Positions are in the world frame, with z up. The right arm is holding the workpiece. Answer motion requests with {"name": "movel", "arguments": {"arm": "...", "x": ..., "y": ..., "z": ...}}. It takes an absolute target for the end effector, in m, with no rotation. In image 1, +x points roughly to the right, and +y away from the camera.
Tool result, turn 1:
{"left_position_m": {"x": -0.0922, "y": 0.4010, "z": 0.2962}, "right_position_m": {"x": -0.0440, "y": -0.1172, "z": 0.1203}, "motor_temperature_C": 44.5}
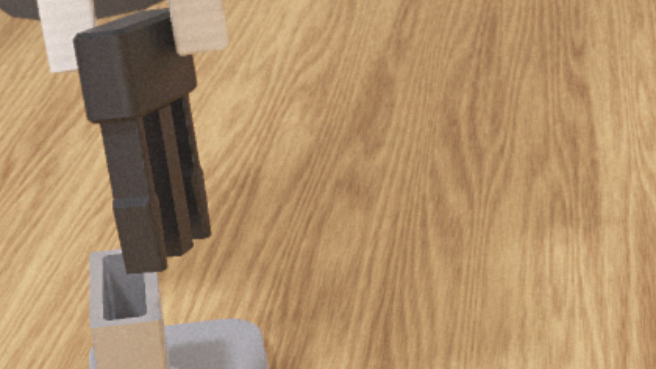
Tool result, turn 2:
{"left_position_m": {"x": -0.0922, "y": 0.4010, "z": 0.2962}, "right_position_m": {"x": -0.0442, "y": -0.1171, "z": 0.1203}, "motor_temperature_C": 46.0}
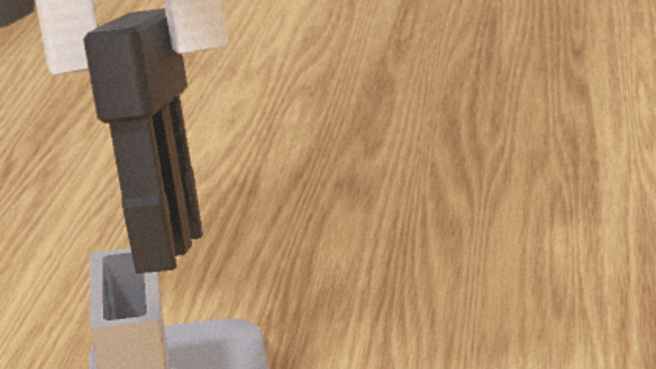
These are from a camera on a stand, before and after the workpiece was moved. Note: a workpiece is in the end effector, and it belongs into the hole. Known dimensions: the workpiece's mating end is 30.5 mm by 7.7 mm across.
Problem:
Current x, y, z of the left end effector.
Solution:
{"x": -0.0922, "y": 0.4010, "z": 0.2962}

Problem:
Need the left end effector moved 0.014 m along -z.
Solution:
{"name": "movel", "arguments": {"arm": "left", "x": -0.0922, "y": 0.4010, "z": 0.2822}}
